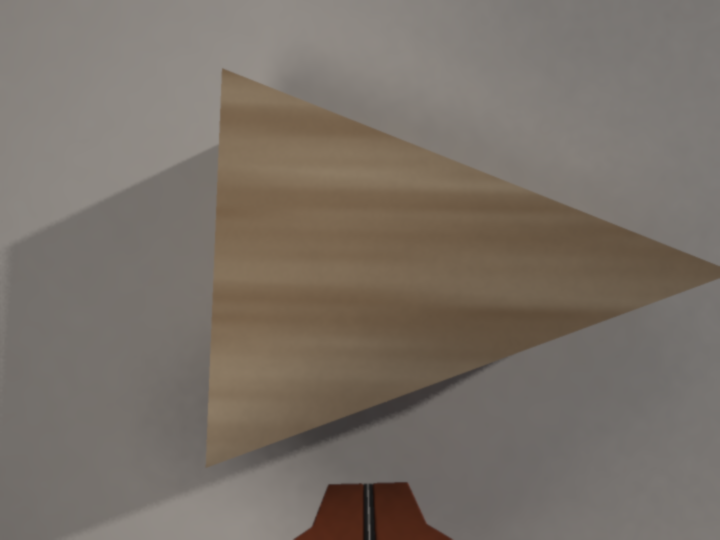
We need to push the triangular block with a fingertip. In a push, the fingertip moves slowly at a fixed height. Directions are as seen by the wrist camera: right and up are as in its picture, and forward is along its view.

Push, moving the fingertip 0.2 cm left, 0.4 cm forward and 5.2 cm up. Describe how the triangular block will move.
It slides, and turns clockwise by about 30° (seen from above).
